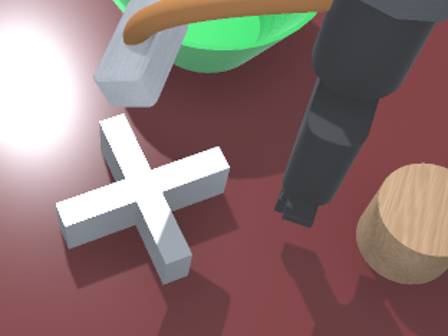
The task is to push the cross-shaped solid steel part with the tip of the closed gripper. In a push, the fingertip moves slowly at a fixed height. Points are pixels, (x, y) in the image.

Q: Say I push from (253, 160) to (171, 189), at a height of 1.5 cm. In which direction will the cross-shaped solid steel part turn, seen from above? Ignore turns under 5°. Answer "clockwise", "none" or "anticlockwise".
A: none
